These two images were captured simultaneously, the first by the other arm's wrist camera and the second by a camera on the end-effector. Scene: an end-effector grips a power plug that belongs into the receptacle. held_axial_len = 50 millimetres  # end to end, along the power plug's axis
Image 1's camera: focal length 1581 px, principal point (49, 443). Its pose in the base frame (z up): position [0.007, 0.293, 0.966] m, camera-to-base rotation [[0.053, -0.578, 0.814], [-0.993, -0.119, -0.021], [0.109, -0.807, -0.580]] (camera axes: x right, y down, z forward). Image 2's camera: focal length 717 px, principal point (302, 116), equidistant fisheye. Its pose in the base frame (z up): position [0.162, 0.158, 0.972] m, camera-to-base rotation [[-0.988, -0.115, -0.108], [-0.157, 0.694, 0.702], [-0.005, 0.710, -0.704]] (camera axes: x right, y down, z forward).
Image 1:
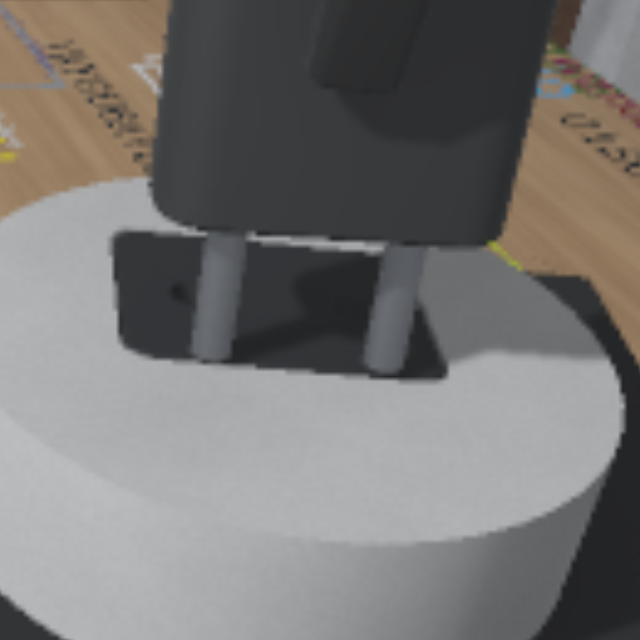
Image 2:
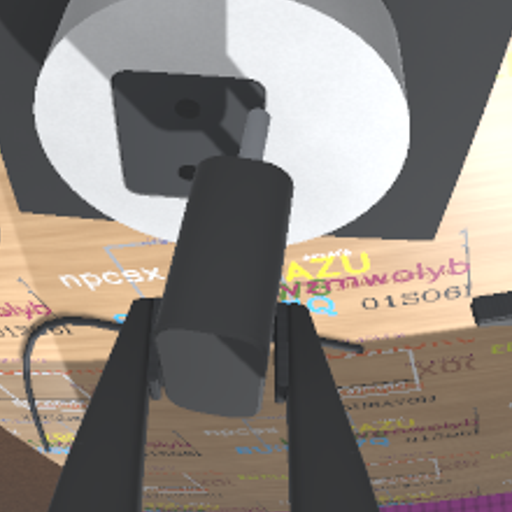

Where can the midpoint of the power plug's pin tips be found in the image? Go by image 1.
(296, 361)

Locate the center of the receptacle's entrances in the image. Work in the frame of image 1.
(272, 300)

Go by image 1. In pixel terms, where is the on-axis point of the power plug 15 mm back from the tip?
(318, 233)

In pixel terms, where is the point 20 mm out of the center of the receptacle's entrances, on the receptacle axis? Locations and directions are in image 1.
(307, 143)

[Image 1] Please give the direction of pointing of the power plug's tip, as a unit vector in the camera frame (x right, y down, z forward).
[-0.08, 0.87, 0.49]

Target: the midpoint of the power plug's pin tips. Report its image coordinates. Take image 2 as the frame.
(257, 147)

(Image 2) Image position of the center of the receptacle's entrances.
(188, 142)

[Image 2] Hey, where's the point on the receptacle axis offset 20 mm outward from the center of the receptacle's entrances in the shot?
(176, 223)

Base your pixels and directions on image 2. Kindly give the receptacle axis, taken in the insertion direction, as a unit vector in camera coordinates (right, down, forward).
[0.01, -0.71, 0.70]

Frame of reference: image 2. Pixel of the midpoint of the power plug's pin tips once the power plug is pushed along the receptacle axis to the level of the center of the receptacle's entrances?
(257, 145)

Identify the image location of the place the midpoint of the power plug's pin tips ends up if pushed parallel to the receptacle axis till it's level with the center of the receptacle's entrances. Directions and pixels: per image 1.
(294, 366)

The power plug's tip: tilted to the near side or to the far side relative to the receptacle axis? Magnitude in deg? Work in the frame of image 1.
Near side, 6°

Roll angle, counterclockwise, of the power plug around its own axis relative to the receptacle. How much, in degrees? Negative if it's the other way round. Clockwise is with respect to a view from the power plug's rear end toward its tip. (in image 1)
0

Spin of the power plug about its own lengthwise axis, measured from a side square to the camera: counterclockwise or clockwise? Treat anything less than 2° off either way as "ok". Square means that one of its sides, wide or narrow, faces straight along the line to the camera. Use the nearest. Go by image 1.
Counterclockwise

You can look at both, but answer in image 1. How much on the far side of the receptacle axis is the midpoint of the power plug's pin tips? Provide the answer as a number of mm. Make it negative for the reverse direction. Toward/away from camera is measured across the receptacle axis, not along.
-13

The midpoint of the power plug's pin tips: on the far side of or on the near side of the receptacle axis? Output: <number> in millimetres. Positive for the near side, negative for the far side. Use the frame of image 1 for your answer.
13

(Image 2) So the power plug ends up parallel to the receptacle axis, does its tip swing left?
Yes

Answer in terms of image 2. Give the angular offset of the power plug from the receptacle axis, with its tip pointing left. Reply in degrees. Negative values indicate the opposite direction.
-6
